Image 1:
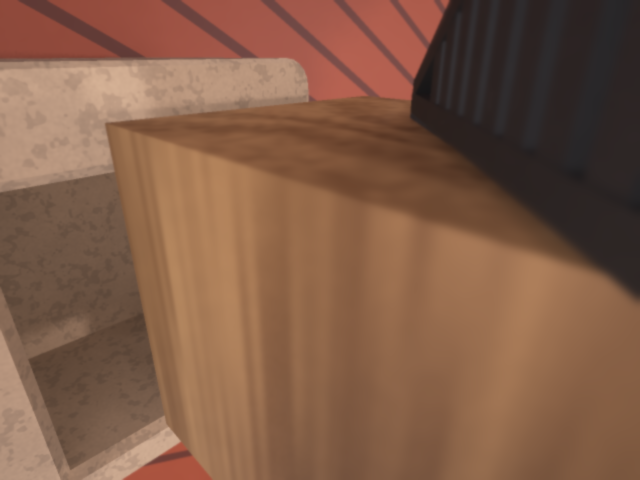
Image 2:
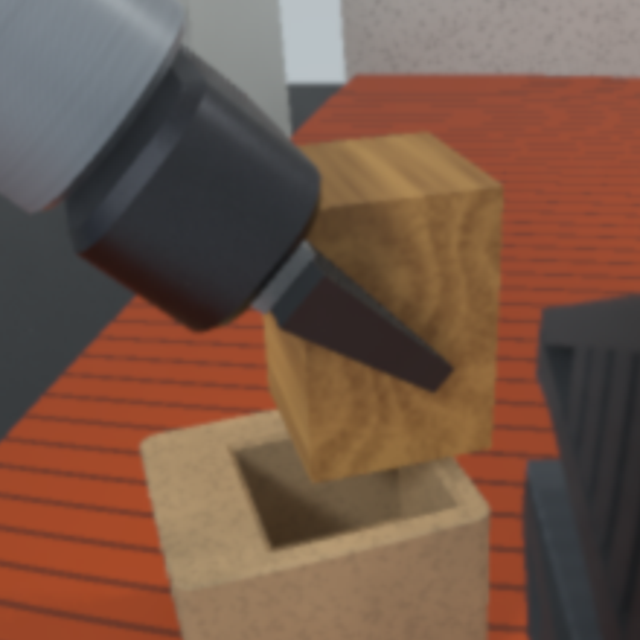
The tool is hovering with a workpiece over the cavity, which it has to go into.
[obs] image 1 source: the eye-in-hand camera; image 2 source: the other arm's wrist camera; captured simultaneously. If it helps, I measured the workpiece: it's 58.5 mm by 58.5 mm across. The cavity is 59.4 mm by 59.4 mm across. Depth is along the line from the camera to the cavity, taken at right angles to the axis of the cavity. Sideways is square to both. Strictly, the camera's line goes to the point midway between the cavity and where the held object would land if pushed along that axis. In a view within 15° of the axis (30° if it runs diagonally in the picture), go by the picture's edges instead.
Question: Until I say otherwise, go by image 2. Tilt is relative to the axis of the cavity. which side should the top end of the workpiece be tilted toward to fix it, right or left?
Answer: left
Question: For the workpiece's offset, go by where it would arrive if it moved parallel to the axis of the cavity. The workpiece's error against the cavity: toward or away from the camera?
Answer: Away
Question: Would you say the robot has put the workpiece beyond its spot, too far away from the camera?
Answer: Yes
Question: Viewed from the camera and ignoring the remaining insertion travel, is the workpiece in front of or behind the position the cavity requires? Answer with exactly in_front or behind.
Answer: behind
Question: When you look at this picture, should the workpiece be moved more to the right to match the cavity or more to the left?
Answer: left
